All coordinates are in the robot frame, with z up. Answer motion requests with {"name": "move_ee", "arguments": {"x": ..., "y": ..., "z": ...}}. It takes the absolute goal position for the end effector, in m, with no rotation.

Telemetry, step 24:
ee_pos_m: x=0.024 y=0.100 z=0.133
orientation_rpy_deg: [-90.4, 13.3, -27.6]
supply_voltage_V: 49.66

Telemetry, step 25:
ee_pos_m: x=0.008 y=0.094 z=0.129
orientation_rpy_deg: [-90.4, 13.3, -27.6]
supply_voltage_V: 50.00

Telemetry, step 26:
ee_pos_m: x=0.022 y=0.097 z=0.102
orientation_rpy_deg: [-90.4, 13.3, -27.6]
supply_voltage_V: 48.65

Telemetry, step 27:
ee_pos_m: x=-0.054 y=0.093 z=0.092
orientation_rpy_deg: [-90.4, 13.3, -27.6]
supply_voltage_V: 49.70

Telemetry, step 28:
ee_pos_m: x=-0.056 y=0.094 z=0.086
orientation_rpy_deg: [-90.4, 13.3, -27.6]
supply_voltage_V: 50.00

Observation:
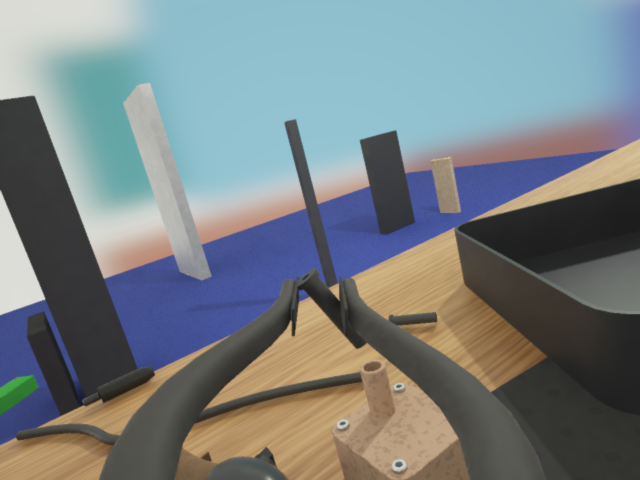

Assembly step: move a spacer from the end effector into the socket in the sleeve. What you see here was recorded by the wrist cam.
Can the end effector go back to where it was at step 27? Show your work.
Now at x=-0.056 y=0.094 z=0.086
Move by x=0.002 y=-0.001 z=0.006
x: -0.056 + 0.002 = -0.054
y: 0.094 - 0.001 = 0.093
z: 0.086 + 0.006 = 0.092
So: {"name": "move_ee", "arguments": {"x": -0.054, "y": 0.093, "z": 0.092}}

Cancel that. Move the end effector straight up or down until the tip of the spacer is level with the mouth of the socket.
{"name": "move_ee", "arguments": {"x": -0.056, "y": 0.094, "z": 0.067}}
